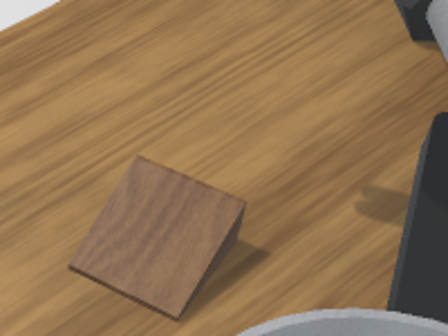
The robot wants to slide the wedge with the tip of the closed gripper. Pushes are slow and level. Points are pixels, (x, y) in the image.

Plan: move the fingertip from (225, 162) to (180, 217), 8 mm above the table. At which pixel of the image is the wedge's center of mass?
(163, 231)

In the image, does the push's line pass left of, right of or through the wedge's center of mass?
Through it

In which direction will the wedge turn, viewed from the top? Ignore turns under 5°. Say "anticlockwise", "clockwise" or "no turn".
no turn
